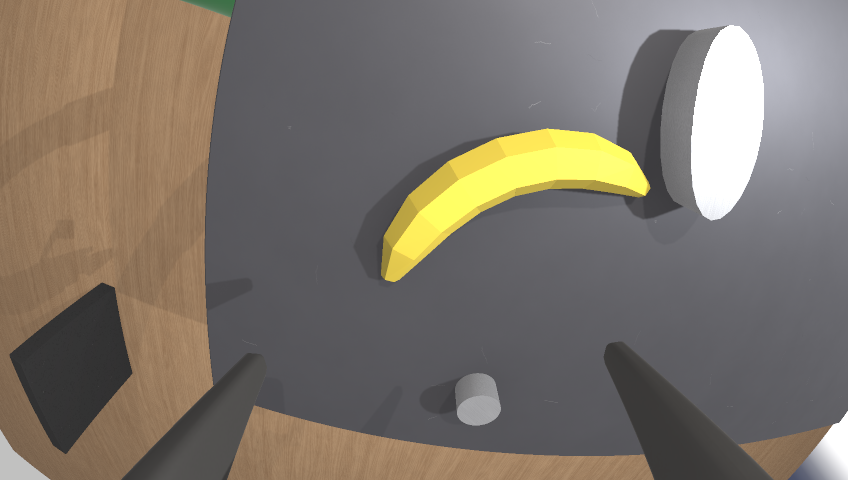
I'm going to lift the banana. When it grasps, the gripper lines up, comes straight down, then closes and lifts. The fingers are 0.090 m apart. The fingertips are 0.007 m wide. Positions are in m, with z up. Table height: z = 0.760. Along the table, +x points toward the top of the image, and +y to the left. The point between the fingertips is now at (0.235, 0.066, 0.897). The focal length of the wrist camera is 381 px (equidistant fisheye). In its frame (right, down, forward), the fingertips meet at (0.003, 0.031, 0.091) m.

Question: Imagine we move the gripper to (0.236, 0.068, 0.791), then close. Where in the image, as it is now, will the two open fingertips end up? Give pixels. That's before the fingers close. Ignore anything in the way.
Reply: (339, 229) and (516, 223)

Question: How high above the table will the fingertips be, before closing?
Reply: 0.031 m

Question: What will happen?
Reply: The fingers miss it, and close on air.
